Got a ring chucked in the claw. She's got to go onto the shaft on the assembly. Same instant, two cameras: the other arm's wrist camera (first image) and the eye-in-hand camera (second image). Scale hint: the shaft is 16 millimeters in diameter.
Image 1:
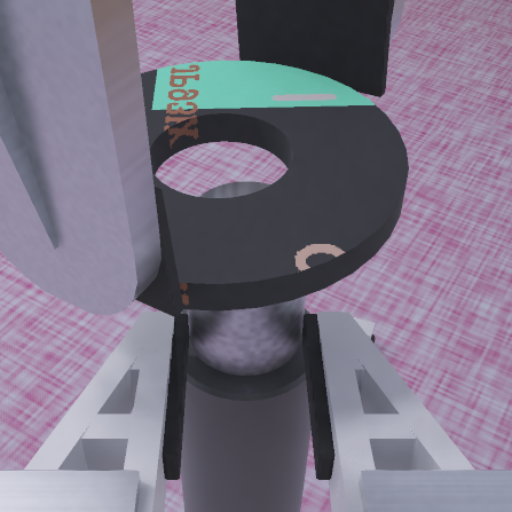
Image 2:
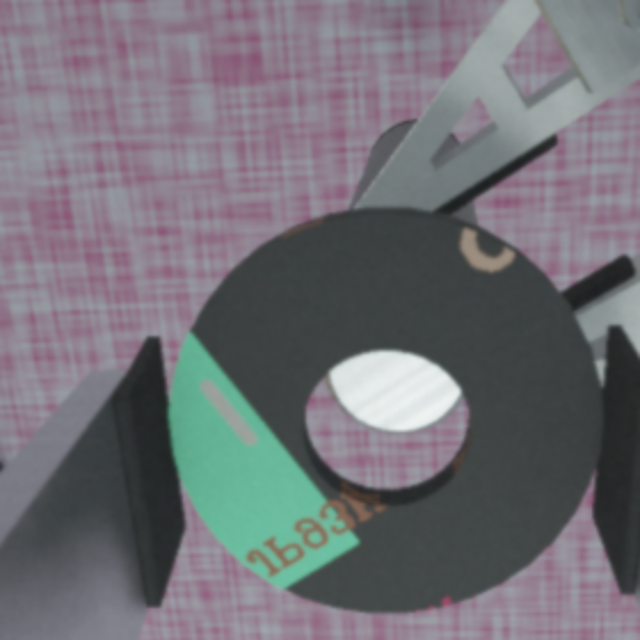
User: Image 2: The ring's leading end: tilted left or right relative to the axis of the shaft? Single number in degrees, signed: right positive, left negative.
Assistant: -2
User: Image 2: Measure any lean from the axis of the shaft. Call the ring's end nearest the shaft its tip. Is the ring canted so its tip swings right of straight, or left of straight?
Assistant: Left
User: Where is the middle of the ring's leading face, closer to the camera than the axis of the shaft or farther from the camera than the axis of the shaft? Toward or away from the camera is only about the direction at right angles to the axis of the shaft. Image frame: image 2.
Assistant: farther
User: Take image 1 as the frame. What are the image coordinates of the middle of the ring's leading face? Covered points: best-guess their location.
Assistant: (221, 181)
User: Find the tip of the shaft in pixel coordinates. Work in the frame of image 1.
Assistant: (247, 215)
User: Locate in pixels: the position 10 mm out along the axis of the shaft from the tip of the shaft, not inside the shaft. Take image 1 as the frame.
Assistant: (248, 143)
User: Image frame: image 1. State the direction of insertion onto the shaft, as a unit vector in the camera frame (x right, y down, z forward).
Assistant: [0.00, 0.69, 0.72]
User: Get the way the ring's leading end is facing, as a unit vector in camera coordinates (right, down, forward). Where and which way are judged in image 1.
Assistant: [0.02, 0.67, 0.74]
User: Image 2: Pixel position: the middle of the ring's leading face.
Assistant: (387, 416)
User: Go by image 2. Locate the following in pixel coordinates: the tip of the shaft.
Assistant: (397, 368)
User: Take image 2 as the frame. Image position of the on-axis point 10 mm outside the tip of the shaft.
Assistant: (393, 403)
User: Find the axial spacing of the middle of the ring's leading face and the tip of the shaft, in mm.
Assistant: 2.6
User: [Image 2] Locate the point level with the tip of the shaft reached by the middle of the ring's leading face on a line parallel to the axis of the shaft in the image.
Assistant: (388, 406)
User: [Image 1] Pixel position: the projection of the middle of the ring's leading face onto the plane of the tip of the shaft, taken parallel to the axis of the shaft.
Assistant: (222, 199)
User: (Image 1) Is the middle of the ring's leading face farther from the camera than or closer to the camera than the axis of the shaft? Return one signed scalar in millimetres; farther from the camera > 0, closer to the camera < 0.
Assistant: 3.3
